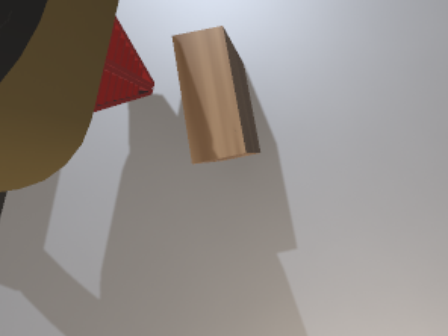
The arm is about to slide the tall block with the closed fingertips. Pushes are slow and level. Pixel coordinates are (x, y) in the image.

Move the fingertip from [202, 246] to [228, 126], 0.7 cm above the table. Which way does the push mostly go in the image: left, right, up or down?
up

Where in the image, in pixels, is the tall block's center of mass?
[223, 103]

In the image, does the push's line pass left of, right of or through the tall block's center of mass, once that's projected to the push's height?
Through it

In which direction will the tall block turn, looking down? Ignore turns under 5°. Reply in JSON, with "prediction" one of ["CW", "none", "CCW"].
{"prediction": "none"}
